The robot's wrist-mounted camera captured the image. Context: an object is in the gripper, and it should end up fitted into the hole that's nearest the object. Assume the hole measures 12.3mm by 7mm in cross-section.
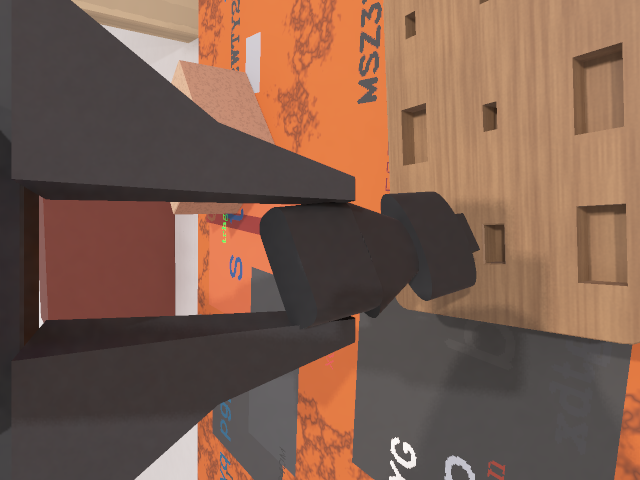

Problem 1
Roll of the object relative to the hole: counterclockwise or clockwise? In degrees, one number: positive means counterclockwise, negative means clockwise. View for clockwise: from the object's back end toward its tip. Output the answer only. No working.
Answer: 23

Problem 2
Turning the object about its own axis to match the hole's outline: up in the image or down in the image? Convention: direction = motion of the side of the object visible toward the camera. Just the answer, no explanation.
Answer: Down

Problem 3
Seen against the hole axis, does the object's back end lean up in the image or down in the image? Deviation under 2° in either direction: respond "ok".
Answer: Down

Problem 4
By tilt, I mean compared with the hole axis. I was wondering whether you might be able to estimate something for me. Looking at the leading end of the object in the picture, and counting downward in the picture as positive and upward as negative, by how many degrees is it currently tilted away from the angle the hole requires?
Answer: -3°

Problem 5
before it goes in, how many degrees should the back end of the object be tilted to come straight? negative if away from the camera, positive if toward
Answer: -5°

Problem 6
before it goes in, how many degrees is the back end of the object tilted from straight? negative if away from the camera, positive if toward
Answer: +5°

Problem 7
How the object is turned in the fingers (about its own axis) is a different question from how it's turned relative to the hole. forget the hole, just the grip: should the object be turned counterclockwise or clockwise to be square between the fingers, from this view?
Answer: clockwise

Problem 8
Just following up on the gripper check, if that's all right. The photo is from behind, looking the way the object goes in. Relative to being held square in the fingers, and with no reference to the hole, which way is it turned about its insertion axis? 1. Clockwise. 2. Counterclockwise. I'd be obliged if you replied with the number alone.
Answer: 2
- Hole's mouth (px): (493, 244)
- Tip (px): (463, 235)
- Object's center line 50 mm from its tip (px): (345, 257)
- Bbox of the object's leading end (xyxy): [447, 214, 479, 256]
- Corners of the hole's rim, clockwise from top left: (483, 225), (503, 224), (504, 263), (484, 263)
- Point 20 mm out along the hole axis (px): (454, 248)
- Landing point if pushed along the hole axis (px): (493, 233)
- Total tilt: 6°
